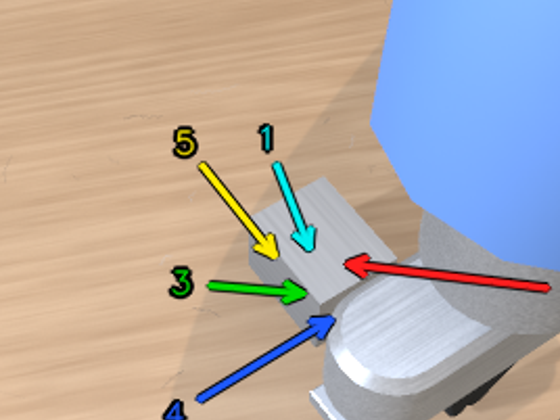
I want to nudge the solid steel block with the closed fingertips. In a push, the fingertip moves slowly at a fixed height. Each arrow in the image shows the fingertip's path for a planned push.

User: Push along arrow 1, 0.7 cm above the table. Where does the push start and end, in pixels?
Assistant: From (276, 165) to (309, 247)

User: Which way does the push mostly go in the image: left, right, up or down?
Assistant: down

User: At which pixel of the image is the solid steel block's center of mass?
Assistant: (319, 261)

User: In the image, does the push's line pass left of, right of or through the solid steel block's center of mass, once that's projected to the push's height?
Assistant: Through it

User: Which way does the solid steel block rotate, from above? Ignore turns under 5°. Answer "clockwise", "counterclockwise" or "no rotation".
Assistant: no rotation
